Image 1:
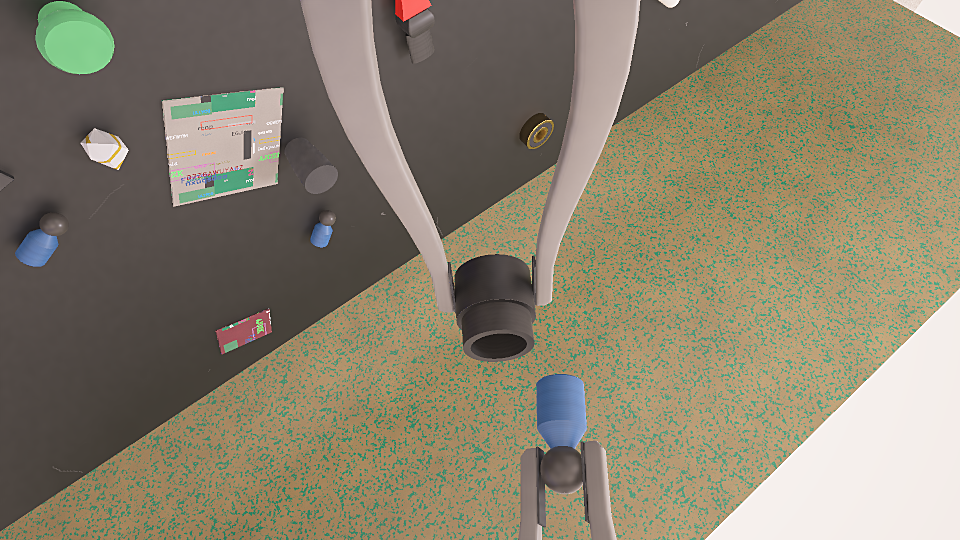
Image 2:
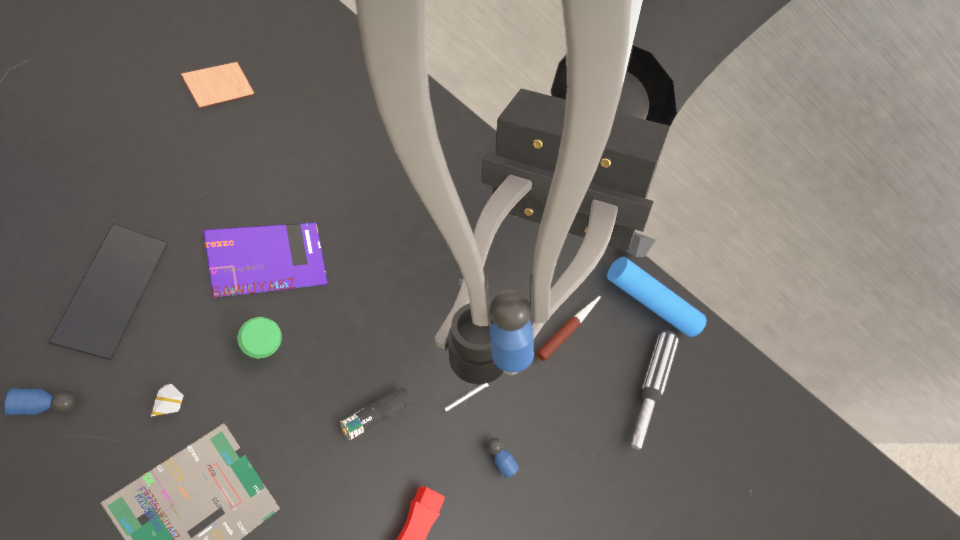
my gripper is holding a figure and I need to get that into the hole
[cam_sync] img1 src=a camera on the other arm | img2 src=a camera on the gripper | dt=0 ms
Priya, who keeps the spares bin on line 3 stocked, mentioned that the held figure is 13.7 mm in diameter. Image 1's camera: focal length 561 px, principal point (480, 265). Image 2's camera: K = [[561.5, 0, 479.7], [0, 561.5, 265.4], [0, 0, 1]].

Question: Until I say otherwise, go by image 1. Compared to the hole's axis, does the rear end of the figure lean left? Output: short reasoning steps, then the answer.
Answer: Leading end at (559, 383)
30 mm back along its center line: (564, 490)
If it were straight, that would be at (576, 491)
The difference has a component of 12.0 px left
At about 3.85 px/mm, that's 12.0 / 3.85 = 3.1 mm
Its rear end leans asin(3.1 / 30) = 6° that way, so its leading end points right
Answer: Yes
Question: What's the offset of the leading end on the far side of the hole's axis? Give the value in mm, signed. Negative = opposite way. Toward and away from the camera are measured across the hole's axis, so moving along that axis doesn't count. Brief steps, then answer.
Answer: Image 1: leading end at (559, 383), hole at (498, 346)
Image 2: leading end at (512, 355), hole at (479, 325)
Let g be the gap along the axis, d the offset away from image 1's camera, and s the offset to the right in image 1
s ≈ 16.1 mm
In image 1 it looks 12.1 mm out along the axis: 0.9 g + 0.44 d - 0.02 s = 12.1
In image 2 it looks -9.7 mm out along the axis: 0.52 g - 0.8 d - 0.28 s = -9.7
Solving: g = 8.1 mm, d = 11.7 mm
Answer: 11.7
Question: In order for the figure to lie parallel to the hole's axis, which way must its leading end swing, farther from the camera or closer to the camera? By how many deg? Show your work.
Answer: If it were straight, the figure would be seen about 68° from end-on
It's seen about 66° from end-on
Its rear end leans 68 - 66 = 2° closer to the camera, so its leading end points farther from the camera
Answer: Closer, 2 deg
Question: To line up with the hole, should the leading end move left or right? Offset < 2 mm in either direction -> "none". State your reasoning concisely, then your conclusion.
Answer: Leading end at (559, 383), hole at (498, 346)
Gap along the axis ≈ 8.2 mm
Pushed straight in, it lands at (555, 357)
Its miss has a component of 55.1 px right
Scale that way ≈ 3.43 px/mm
Offset = 55.1 / 3.43 = 16.1 mm
Answer: Left
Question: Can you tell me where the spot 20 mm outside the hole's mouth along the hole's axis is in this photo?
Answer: (505, 415)
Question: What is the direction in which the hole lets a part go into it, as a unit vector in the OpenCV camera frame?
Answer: [-0.07, -0.82, 0.56]
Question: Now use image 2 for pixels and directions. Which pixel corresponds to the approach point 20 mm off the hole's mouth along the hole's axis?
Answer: (480, 293)
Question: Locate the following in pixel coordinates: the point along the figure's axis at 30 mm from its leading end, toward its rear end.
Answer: (509, 299)
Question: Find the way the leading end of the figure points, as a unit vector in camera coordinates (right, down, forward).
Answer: [0.07, 0.66, 0.75]
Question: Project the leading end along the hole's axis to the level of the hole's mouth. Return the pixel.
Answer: (511, 366)
